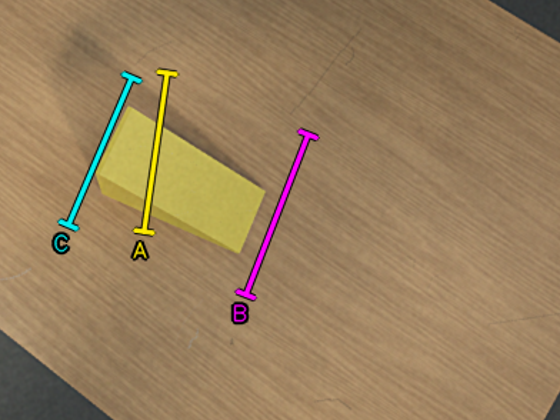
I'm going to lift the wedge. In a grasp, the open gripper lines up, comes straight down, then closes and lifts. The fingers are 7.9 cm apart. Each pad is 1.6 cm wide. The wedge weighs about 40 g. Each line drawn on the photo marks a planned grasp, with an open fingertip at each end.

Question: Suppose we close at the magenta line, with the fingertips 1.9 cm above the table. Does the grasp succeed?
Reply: No
